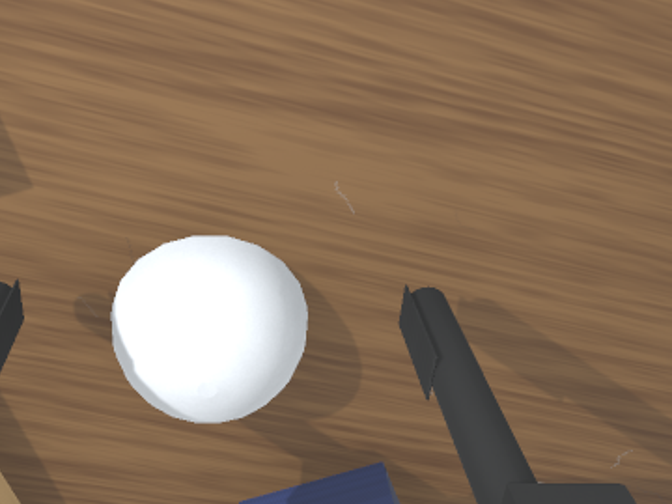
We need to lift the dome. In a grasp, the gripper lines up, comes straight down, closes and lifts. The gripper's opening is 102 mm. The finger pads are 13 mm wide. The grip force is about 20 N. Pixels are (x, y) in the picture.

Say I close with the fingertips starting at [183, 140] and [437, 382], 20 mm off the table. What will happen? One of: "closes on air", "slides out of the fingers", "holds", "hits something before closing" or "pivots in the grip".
closes on air
